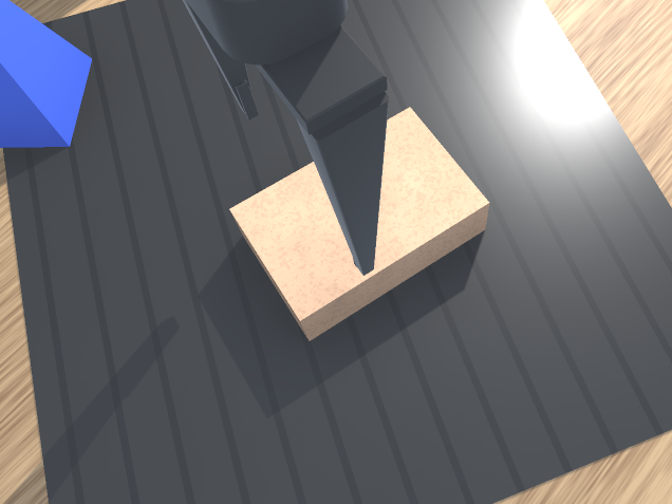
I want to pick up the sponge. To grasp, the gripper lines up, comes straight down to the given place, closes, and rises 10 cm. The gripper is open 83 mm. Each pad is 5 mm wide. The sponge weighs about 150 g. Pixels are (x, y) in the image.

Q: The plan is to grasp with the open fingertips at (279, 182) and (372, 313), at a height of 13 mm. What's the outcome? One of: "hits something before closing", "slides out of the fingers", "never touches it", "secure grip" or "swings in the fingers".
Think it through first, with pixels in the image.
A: Way in: clear.
The fingers overlap it by 15 mm from their tips.
Width at the pads: 64 mm
Once gripped, the pads press on it head-on.
Weight: about 150 g
Center of mass: (361, 219), 22 mm horizontally from the middle of where it's gripped
The pads can hold that.
Answer: secure grip
